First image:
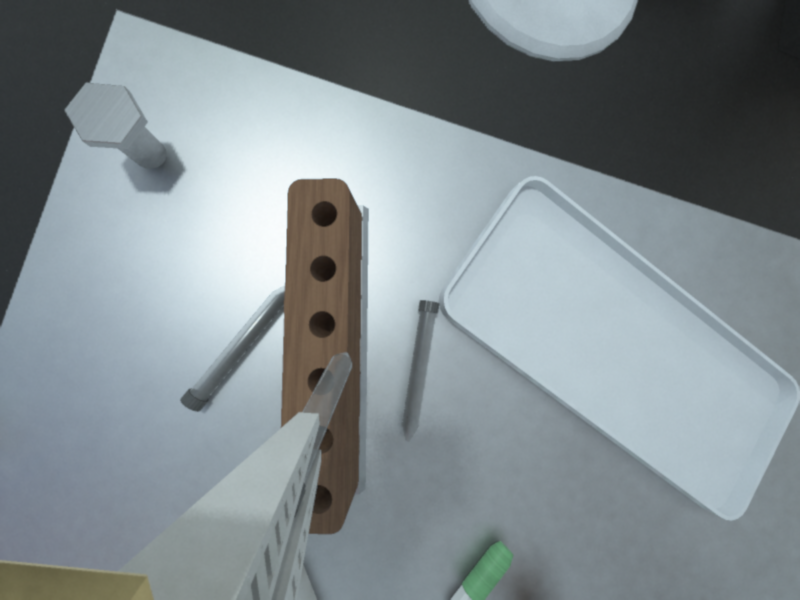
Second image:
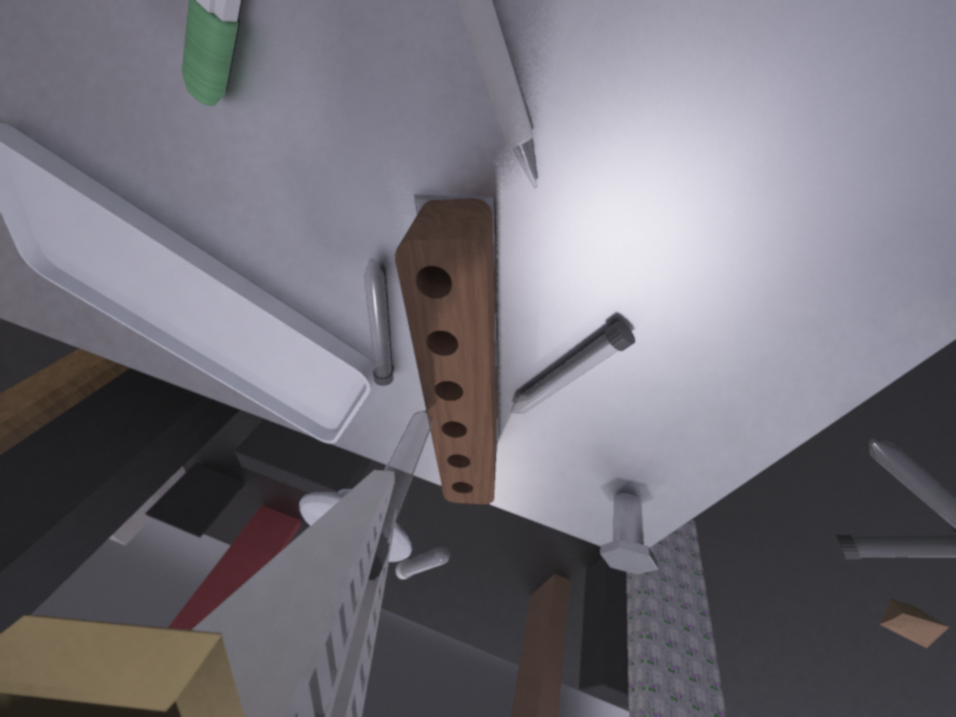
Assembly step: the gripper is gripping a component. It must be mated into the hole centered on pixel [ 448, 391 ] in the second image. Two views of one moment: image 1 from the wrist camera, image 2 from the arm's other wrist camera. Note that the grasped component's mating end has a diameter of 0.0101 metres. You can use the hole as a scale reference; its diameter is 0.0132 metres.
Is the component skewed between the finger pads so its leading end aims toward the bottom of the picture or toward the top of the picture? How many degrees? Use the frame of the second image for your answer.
0°
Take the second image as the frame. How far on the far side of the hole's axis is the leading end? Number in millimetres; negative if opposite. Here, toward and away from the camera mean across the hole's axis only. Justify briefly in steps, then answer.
The second image: leading end at [425, 412], hole at [448, 391]
The first image: leading end at [345, 354], hole at [320, 381]
Let g be the gap along the axis, d the offset away from the second image's camera, and s the offset to the right in the second image
s ≈ -8.3 mm
In the second image it looks 12.0 mm out along the axis: 0.73 g + 0.69 d + 0.02 s = 12.0
In the first image it looks -15.8 mm out along the axis: 0.29 g - 0.68 d + 0.67 s = -15.8
Solving: g = 1.7 mm, d = 15.8 mm
Answer: 15.8
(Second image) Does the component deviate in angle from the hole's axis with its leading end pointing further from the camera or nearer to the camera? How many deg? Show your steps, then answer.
If it were straight, the component would be seen about 51° from end-on
It's seen about 29° from end-on
Its back end leans 51 - 29 = 22° nearer to the camera, so its leading end points further from the camera
Answer: 22° further
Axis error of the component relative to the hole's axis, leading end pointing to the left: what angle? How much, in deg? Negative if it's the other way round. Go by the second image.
-4
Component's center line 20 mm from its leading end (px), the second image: [416, 433]
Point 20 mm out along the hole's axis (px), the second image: [442, 426]
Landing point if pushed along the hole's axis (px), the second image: [426, 409]
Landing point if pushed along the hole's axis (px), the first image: [346, 354]
